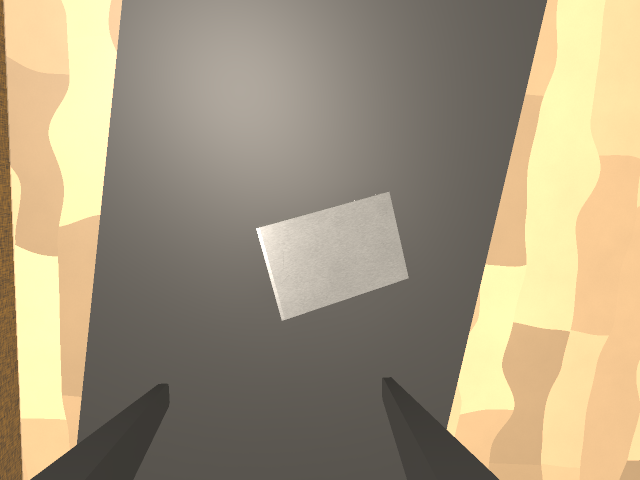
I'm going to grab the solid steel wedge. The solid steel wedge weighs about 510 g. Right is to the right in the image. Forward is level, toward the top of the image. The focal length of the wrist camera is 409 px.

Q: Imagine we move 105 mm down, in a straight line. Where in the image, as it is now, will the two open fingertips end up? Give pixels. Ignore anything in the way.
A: (224, 304) and (349, 302)

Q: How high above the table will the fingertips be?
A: 21 mm

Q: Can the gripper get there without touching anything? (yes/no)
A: yes

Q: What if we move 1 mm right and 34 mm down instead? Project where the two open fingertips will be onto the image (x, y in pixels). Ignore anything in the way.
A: (195, 353) and (369, 348)

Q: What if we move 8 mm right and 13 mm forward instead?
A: (190, 358) and (405, 353)

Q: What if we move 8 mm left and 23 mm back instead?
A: (150, 453) and (359, 445)

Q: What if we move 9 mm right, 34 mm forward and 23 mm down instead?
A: (206, 283) and (395, 279)
